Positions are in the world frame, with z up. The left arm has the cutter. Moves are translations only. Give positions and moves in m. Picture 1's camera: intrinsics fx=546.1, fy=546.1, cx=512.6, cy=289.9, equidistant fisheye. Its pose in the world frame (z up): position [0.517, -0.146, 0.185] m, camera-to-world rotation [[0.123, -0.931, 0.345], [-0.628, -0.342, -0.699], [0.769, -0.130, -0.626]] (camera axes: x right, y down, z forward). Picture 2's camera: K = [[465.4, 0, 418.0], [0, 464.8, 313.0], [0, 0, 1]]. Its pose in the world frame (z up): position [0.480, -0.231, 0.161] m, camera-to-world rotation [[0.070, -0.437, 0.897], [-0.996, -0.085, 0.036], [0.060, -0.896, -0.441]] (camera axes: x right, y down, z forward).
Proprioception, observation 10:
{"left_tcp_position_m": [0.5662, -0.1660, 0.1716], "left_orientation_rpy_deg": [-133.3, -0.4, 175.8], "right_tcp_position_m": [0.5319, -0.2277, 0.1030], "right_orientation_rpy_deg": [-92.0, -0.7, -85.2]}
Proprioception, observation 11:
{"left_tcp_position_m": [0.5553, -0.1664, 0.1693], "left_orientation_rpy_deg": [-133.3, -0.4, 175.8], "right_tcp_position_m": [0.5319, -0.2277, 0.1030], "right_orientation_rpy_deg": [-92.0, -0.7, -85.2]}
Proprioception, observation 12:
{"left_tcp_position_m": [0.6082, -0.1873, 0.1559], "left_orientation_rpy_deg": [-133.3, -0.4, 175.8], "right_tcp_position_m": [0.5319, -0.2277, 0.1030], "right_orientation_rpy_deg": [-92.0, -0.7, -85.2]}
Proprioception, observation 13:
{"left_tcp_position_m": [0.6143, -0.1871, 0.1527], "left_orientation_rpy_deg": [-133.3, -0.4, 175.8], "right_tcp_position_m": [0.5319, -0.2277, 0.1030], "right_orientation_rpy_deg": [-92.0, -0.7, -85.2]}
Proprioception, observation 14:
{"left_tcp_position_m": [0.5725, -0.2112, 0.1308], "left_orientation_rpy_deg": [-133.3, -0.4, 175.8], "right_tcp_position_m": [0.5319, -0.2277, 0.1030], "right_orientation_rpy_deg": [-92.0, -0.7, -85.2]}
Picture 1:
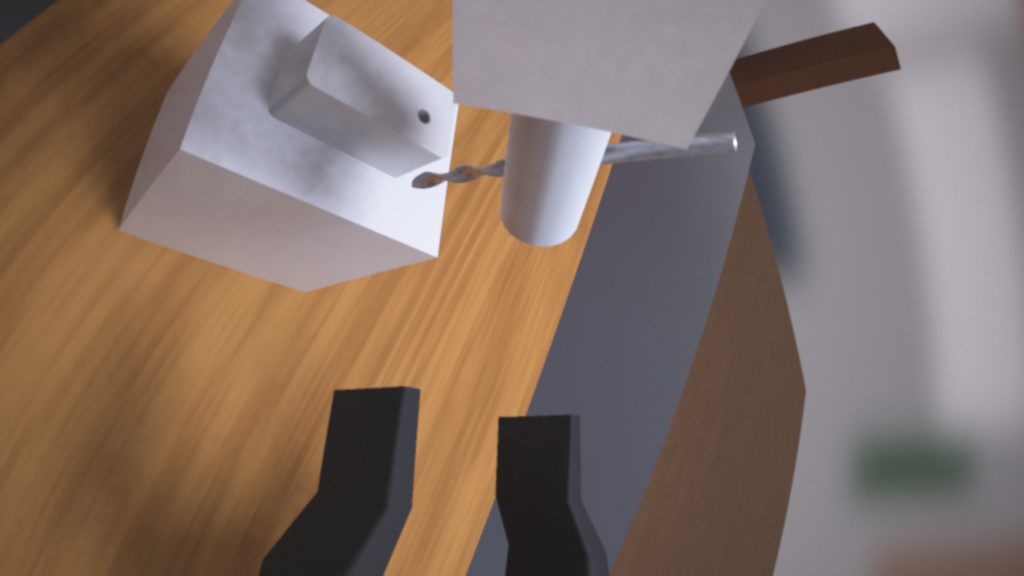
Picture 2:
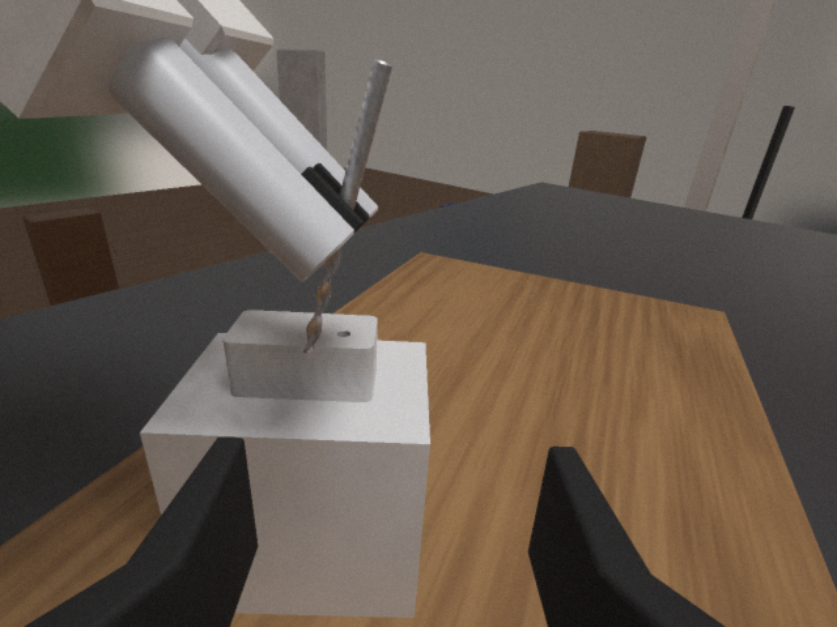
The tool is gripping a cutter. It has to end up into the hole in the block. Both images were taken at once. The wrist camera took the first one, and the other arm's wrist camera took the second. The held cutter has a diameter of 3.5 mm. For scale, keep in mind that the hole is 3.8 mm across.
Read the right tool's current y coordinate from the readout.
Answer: -0.2277
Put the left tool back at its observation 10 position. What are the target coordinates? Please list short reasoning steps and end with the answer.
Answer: Now at [0.5725, -0.2112, 0.1308]
Move by [-0.0063, 0.0452, 0.0408]
x: 0.5725 - 0.0063 = 0.5662
y: -0.2112 + 0.0452 = -0.1660
z: 0.1308 + 0.0408 = 0.1716
Answer: [0.5662, -0.1660, 0.1716]
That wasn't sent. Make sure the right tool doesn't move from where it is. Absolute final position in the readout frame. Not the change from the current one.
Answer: [0.5319, -0.2277, 0.1030]
